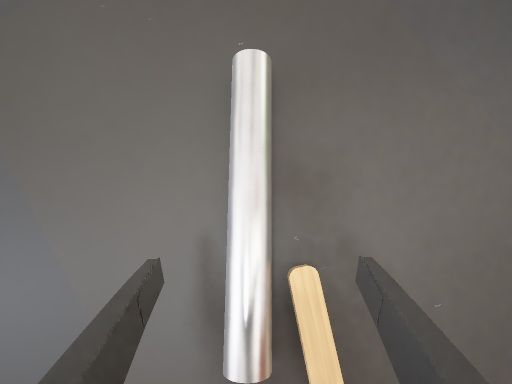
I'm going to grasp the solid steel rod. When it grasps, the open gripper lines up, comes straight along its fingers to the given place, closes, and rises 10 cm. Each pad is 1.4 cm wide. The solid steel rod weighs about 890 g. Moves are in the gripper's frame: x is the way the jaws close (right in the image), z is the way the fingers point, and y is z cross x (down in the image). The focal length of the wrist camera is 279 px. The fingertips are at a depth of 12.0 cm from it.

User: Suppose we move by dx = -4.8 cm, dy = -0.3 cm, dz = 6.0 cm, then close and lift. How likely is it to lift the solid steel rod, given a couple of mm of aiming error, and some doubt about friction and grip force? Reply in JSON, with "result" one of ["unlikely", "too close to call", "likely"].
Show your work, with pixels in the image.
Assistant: Open fingertips: [115, 204] and [249, 202]
Their height above the table: 1.6 cm
Way in: a finger hits the solid steel rod at [249, 226].
Answer: {"result": "unlikely"}
